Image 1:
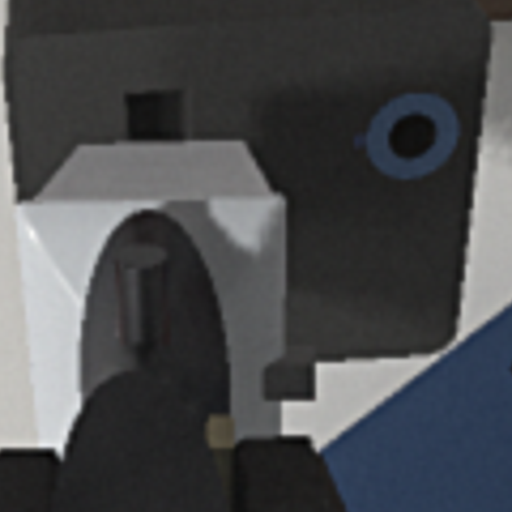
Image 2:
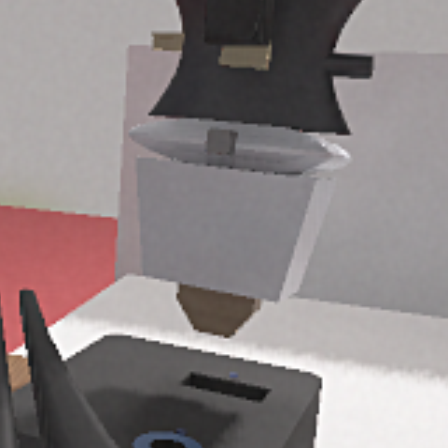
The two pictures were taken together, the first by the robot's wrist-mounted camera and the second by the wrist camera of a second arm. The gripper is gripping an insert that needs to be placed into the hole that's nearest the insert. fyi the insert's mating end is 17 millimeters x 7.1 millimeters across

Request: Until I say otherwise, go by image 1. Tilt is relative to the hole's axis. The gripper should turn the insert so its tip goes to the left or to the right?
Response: So the tip goes to the left.
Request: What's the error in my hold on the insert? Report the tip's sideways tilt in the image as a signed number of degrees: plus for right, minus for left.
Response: 5.5°
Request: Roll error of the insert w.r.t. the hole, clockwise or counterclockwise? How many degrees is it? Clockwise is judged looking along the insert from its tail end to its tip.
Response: 0.0°
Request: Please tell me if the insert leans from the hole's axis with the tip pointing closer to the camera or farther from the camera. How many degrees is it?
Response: 2.4° farther
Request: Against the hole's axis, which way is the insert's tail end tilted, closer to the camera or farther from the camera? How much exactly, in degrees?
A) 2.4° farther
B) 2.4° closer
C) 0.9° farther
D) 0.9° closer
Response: B
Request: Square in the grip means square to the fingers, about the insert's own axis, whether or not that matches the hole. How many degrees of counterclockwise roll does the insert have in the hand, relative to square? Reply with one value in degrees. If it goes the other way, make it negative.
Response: 0.0
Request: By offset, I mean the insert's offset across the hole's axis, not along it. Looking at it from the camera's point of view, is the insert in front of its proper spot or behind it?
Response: behind
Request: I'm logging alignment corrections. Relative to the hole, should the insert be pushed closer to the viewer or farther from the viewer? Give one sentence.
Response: It should be pushed closer to the viewer.
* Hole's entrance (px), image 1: (159, 154)
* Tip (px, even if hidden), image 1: (166, 212)
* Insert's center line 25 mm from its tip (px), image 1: (161, 302)
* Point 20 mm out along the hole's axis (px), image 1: (170, 219)
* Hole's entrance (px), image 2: (224, 386)
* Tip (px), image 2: (213, 333)
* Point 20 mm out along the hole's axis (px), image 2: (232, 299)
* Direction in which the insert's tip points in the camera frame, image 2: [-0.11, 0.98, 0.14]
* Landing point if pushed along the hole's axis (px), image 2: (209, 383)
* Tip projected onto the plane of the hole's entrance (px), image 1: (160, 175)
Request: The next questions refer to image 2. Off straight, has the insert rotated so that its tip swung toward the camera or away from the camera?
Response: Toward the camera
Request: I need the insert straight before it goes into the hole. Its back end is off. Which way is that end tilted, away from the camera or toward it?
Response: Away from the camera.
